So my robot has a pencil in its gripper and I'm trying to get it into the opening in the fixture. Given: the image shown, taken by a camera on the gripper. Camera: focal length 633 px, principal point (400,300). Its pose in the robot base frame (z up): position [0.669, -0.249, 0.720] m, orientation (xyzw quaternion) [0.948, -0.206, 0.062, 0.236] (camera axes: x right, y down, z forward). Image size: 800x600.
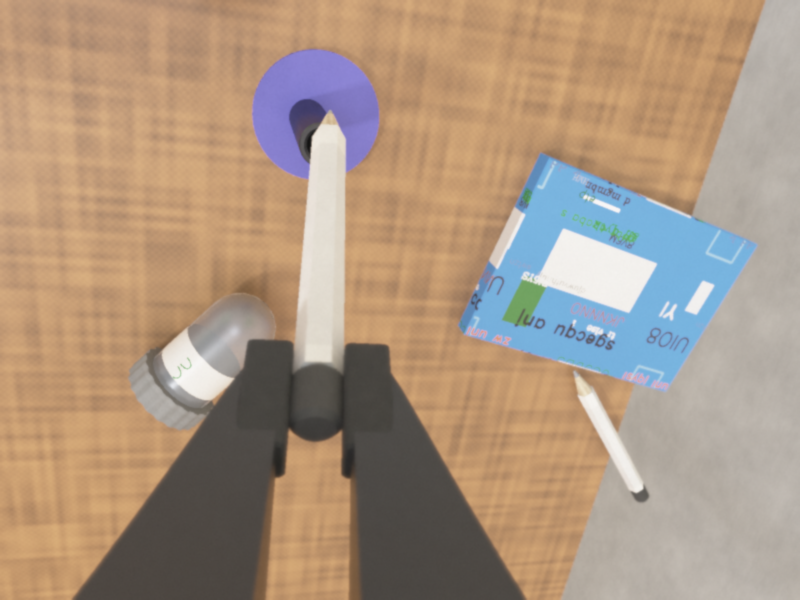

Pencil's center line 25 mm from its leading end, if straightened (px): (342,128)
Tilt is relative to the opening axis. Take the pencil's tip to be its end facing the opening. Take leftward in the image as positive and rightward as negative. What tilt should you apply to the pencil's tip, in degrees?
8°
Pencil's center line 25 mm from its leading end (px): (328,158)
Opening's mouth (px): (321,145)
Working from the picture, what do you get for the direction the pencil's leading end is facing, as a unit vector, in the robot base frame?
[0.25, 0.22, -0.94]
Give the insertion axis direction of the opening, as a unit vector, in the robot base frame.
[0.00, 0.00, -1.00]
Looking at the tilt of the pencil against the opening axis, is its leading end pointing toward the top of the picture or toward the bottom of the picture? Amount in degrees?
17 deg up
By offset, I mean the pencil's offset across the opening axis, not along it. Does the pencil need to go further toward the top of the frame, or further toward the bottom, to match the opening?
Further toward the bottom
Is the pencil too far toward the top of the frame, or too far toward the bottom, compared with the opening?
Too far toward the top
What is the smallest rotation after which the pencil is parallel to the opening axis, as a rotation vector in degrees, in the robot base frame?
[-13, 14, 0]
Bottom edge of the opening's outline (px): (322,160)
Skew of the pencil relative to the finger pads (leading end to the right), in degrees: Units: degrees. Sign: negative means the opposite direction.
0
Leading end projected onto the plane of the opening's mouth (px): (325,104)
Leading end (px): (330,111)
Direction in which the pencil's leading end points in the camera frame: [-0.06, -0.68, 0.73]
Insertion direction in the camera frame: [-0.22, -0.42, 0.88]
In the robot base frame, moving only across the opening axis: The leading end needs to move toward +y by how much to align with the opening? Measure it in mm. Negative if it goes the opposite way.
-10.0
